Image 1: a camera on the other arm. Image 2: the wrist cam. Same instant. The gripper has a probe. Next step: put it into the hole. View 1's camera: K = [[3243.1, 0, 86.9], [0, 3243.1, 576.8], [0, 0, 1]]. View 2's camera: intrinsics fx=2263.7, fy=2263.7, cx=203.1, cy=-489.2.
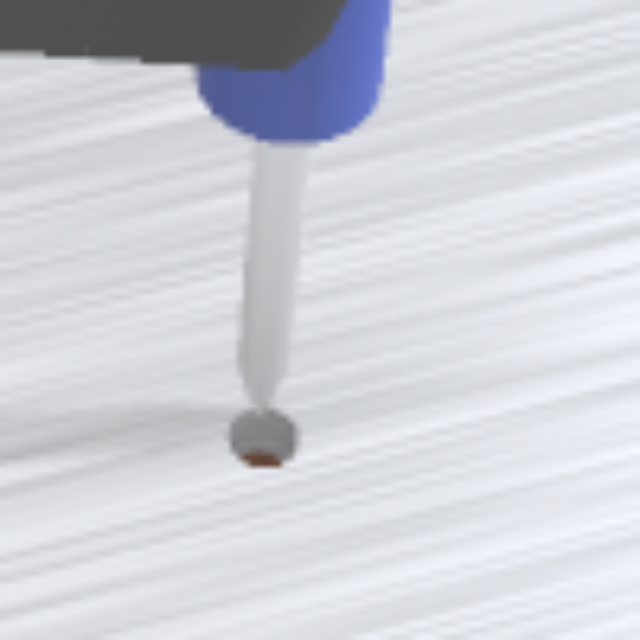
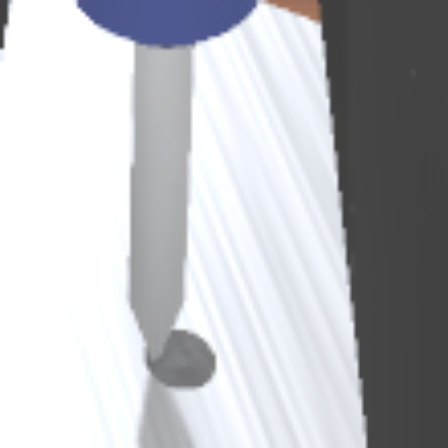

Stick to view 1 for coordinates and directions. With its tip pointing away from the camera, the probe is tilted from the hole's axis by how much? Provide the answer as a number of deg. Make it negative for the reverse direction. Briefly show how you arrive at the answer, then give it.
If it were straight, the probe would be seen about 31° from end-on
It's seen about 40° from end-on
Its upper end leans 40 - 31 = 9° away from the camera, so its tip points toward the camera
Final answer: -9
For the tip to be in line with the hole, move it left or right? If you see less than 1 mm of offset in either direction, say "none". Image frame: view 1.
none
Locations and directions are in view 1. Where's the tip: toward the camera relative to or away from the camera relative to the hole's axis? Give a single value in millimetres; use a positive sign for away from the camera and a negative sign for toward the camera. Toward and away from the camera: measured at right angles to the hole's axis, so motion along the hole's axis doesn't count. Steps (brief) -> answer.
View 1: tip at [258, 414], hole at [263, 437]
View 2: tip at [154, 357], hole at [180, 358]
Let g be the gap along the axis, d the offset away from view 1's camera, and s the offset to the right in view 1
s ≈ -0.5 mm
In view 1 it looks 1.7 mm out along the axis: 0.5 g + 0.87 d = 1.7
In view 2 it looks -0.4 mm out along the axis: 0.67 g - 0.09 d + 0.74 s = -0.4
Solving: g = 0.2 mm, d = 1.8 mm
Final answer: 1.8
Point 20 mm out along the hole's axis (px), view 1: [279, 293]
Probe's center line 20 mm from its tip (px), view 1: [275, 230]
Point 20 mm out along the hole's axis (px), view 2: [239, 156]
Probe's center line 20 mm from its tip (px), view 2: [161, 148]
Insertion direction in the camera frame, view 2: [-0.20, 0.86, 0.47]
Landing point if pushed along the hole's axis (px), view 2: [154, 359]
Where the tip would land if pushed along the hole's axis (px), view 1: [258, 415]
